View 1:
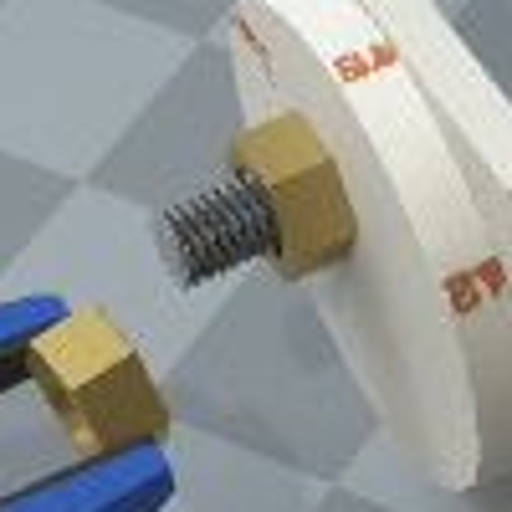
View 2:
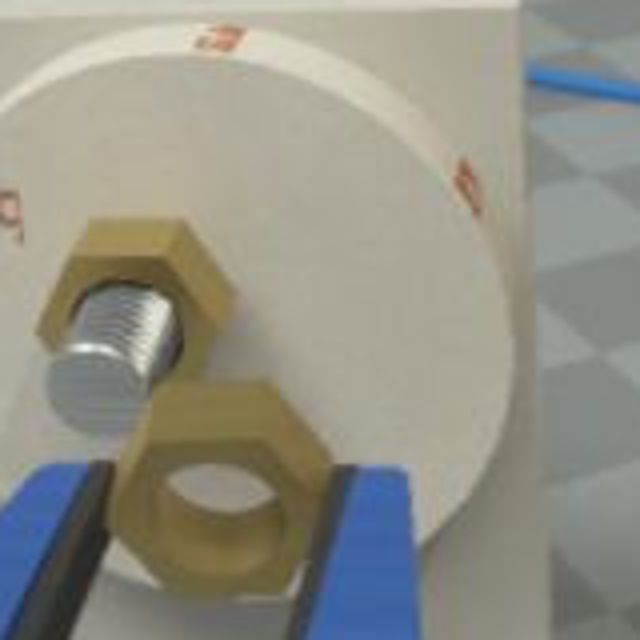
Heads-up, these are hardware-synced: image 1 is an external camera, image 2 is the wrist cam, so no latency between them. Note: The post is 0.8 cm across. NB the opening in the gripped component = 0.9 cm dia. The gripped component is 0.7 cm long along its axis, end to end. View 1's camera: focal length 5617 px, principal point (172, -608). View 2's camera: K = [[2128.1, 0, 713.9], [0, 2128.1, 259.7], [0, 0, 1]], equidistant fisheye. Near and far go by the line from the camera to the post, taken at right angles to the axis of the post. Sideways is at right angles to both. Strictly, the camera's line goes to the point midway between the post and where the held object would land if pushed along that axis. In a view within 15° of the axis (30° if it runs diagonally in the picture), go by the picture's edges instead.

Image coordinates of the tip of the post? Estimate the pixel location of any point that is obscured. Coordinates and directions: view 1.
(167, 252)

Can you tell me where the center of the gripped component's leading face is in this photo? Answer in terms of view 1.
(131, 371)

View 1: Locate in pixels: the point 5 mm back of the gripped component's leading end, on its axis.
(84, 401)

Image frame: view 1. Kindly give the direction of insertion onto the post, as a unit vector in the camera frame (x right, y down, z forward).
[0.89, -0.36, 0.26]

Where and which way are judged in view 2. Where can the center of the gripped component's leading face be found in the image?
(224, 457)

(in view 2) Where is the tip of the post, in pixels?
(95, 393)

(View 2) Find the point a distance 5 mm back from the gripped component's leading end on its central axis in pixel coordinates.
(218, 503)

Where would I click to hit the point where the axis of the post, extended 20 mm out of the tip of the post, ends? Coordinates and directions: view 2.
(17, 549)

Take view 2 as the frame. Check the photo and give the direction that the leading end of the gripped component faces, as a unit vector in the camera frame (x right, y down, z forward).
[-0.11, -0.52, 0.85]

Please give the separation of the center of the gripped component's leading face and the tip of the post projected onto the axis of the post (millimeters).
9

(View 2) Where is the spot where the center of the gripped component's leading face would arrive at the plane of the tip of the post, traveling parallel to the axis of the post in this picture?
(250, 391)

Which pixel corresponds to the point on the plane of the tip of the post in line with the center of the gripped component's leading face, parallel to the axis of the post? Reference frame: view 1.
(221, 329)

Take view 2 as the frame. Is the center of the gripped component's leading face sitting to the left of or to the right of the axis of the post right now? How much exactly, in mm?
10 mm right

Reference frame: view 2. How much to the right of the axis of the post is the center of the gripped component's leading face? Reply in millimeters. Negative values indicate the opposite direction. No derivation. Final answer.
10

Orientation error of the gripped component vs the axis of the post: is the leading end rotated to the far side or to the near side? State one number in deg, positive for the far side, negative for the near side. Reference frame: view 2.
-2

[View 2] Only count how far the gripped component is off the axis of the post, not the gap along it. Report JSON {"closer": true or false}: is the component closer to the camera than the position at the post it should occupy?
{"closer": true}

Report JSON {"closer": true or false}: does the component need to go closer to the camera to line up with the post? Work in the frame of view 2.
{"closer": false}

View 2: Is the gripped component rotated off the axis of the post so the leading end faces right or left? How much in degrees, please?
8° left

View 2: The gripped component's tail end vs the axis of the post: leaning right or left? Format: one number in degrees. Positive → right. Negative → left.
8

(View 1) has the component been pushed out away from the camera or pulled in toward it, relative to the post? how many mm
pulled in toward the camera, 8 mm

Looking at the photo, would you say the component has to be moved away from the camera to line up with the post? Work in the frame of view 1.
Yes
